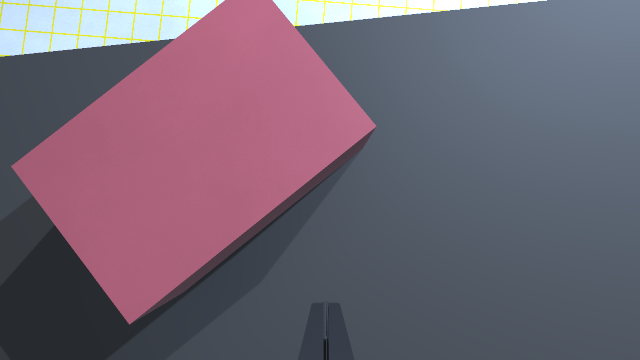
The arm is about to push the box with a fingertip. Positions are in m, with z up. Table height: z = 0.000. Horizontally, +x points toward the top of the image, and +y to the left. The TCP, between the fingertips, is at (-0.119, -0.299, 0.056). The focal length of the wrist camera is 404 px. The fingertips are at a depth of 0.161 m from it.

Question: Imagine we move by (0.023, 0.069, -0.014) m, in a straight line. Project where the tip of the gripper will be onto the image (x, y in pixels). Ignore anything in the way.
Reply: (169, 249)

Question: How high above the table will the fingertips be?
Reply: 0.042 m

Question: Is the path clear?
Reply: No.

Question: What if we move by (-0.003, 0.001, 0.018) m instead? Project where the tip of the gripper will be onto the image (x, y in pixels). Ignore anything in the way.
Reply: (324, 332)

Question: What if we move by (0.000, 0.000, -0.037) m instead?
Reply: (325, 291)

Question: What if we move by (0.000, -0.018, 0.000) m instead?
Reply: (372, 311)

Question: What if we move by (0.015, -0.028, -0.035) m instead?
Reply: (383, 262)

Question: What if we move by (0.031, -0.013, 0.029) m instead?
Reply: (364, 238)
